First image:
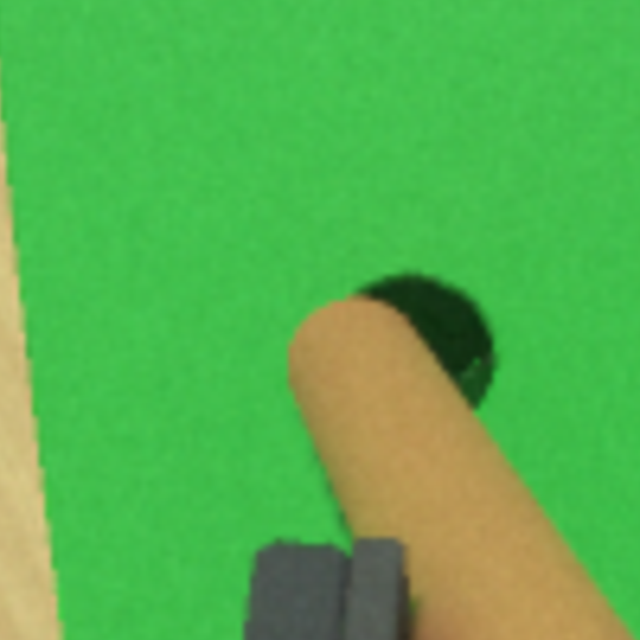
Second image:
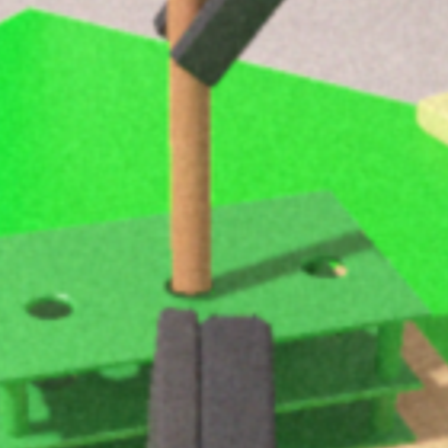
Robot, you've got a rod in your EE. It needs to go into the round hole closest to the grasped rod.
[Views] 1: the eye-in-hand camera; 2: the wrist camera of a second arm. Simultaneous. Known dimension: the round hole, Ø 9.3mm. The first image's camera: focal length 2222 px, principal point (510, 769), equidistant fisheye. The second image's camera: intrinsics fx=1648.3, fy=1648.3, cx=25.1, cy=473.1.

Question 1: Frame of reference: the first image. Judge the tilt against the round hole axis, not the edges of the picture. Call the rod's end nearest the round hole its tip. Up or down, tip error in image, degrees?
Up 2°
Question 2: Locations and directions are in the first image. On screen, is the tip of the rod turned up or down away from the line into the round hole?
up
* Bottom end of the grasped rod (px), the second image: (192, 289)
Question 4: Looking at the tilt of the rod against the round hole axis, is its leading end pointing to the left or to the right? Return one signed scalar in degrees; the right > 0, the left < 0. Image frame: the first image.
-14
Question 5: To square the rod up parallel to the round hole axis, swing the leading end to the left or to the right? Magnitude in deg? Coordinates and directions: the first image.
Right, 14°
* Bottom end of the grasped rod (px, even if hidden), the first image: (353, 362)
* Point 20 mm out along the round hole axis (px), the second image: (191, 193)
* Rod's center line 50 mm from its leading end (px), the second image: (189, 25)
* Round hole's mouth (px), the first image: (411, 361)
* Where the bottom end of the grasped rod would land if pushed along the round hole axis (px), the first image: (355, 358)
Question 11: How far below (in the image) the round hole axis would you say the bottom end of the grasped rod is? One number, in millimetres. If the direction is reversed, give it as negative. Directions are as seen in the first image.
0
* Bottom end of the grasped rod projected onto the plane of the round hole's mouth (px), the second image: (192, 293)
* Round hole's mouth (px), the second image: (189, 285)
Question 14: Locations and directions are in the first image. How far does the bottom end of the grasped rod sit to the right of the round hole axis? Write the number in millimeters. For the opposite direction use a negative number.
-3
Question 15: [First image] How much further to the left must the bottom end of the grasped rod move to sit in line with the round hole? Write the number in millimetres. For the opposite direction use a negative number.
-3
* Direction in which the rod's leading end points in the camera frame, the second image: [0.05, 0.92, 0.38]
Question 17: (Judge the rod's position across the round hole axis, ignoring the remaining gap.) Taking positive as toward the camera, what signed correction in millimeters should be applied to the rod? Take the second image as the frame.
-3 mm
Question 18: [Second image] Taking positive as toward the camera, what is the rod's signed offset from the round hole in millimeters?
+3 mm
